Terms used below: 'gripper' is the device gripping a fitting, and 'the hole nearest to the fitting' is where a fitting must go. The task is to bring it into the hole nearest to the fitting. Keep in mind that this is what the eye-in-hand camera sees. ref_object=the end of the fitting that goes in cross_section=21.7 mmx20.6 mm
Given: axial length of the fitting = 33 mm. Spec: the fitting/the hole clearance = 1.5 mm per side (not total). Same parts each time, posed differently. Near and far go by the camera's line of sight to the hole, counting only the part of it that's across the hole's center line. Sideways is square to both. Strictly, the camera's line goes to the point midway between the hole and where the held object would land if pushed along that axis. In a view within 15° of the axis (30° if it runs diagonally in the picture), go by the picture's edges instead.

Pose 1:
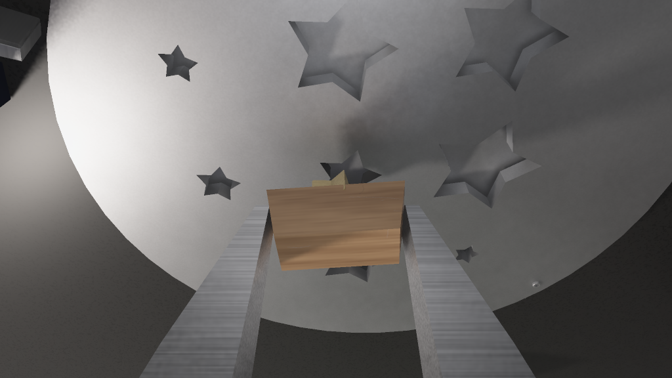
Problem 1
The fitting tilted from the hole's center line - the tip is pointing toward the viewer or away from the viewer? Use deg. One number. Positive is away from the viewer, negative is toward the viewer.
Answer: +2.5
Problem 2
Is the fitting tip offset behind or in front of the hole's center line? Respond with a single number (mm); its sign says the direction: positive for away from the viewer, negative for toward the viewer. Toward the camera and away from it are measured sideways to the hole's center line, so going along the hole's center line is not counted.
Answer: -2.2
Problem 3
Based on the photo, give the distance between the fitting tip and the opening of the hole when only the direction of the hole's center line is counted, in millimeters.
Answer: 12.0 mm

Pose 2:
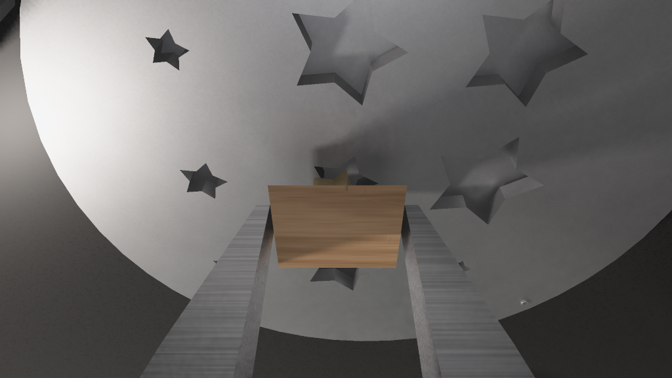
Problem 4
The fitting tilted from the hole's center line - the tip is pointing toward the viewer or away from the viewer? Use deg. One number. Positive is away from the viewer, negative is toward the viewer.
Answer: +0.9
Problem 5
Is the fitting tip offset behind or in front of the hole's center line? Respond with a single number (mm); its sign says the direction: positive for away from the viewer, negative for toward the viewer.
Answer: +1.3
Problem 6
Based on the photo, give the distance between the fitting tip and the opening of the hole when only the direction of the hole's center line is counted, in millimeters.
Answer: 2.9 mm

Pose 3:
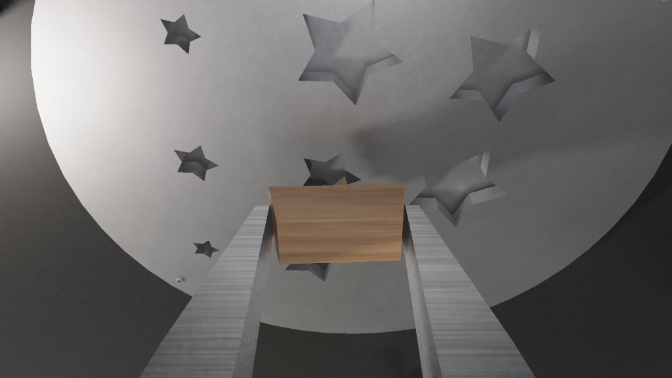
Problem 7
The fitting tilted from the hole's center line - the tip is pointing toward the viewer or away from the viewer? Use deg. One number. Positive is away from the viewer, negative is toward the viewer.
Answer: +16.3
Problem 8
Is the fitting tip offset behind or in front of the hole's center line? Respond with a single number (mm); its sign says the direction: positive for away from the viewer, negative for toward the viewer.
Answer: +0.5
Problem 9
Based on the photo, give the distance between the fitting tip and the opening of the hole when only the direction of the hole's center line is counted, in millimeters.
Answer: 14.3 mm

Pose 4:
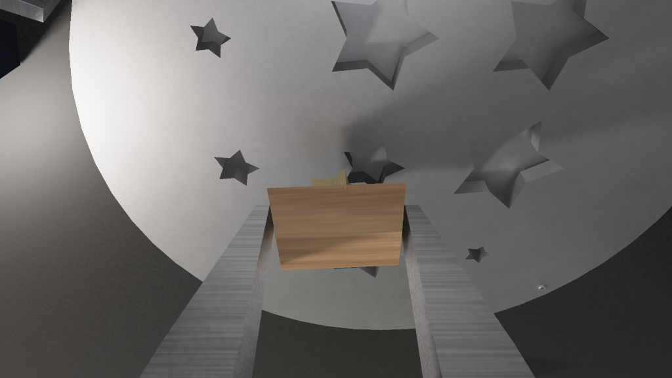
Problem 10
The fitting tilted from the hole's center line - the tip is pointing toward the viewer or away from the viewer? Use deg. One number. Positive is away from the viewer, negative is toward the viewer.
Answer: +0.2
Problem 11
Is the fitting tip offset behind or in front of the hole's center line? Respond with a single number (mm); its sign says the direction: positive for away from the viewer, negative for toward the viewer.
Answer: +1.3
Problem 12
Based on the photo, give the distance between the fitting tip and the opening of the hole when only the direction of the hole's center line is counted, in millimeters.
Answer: 11.6 mm

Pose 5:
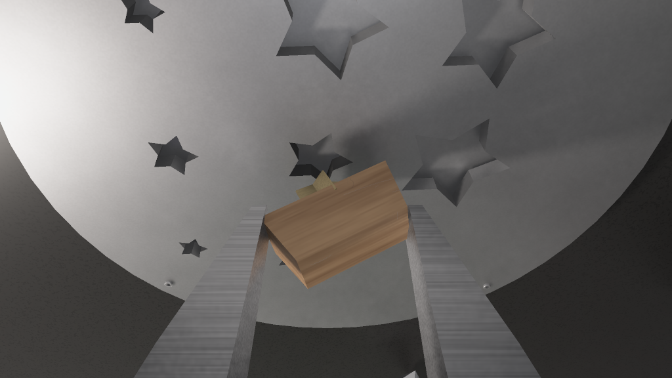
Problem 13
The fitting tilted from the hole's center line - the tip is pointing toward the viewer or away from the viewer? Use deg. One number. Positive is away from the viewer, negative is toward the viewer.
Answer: +1.0
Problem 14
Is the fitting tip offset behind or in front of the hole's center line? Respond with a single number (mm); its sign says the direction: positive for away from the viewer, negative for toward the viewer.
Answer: +8.5
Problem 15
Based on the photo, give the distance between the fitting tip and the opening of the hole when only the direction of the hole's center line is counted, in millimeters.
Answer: 9.6 mm

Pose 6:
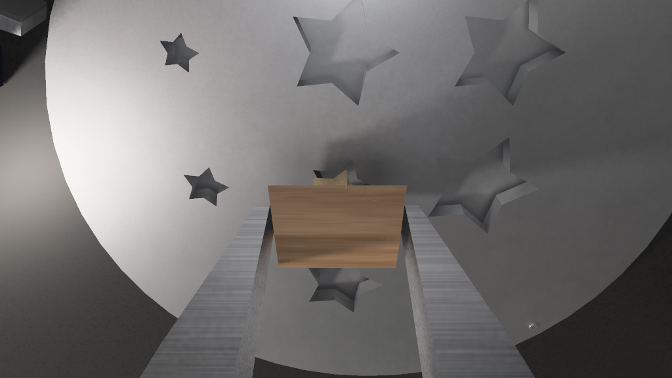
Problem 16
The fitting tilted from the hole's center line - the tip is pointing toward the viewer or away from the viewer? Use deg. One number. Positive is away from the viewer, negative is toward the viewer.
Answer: -9.0
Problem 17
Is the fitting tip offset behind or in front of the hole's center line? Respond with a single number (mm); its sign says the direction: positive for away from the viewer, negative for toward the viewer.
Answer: -1.9
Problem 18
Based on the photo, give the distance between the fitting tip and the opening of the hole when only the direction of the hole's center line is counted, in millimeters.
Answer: 5.0 mm

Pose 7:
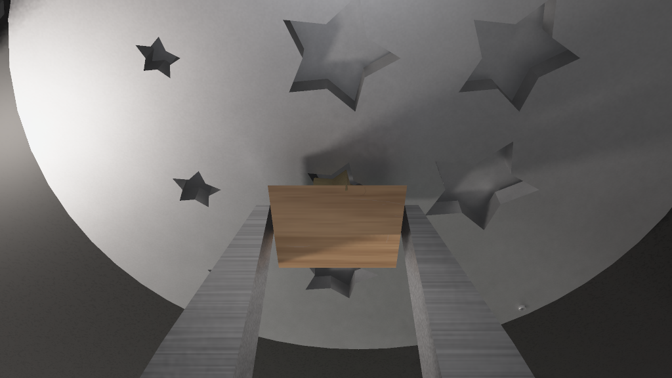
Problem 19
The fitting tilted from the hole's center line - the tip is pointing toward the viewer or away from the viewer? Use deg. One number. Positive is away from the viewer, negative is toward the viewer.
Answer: 0.0
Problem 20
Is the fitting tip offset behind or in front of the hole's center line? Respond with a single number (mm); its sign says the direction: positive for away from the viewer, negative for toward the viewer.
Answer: 0.0
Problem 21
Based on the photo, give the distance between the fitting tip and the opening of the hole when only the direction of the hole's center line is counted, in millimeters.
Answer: 0.2 mm

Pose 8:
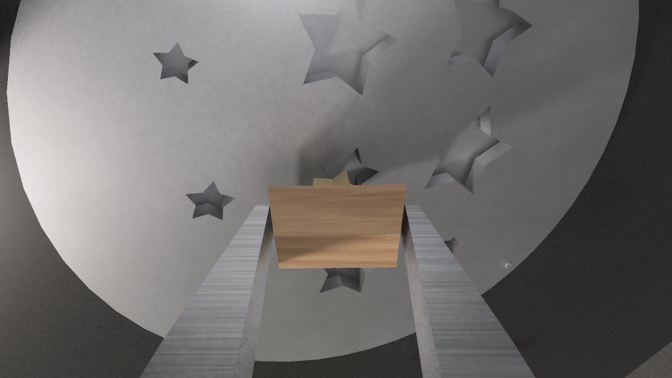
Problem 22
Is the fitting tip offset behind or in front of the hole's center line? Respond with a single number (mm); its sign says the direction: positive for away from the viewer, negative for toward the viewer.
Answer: -3.6
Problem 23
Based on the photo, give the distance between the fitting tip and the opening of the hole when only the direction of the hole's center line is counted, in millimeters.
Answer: 8.8 mm
